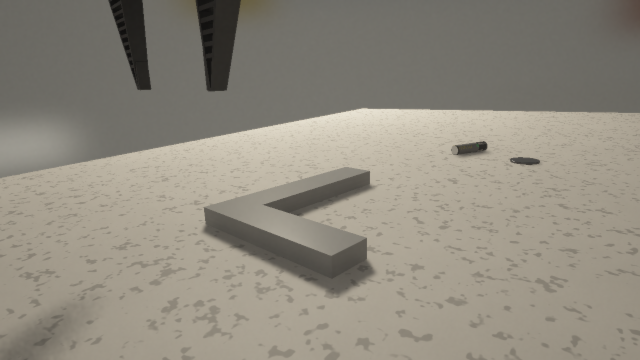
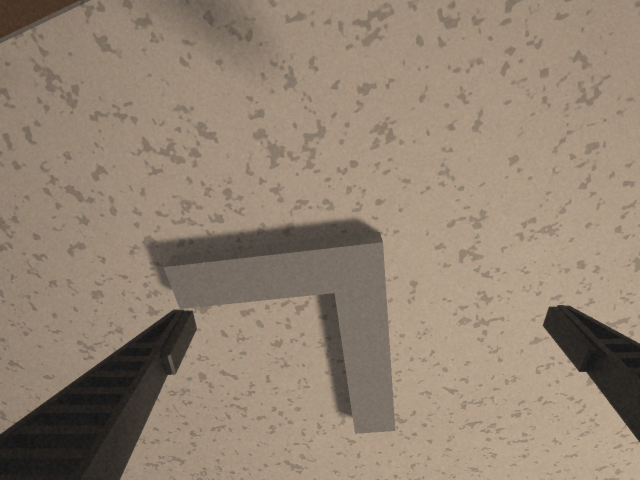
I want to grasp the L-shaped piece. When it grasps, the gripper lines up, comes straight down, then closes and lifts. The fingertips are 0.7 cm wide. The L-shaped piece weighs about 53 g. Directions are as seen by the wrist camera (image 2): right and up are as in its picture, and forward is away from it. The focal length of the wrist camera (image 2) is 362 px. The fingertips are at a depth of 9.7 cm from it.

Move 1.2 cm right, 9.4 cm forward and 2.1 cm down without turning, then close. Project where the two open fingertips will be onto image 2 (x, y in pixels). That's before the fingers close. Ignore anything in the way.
[279, 320] and [456, 318]

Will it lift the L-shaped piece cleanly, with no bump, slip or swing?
Yes.
